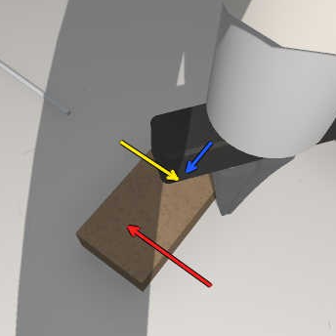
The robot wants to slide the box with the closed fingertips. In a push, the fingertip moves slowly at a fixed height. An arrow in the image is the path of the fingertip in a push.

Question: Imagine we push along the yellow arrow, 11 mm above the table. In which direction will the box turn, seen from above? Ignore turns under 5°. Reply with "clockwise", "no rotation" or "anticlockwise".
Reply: clockwise
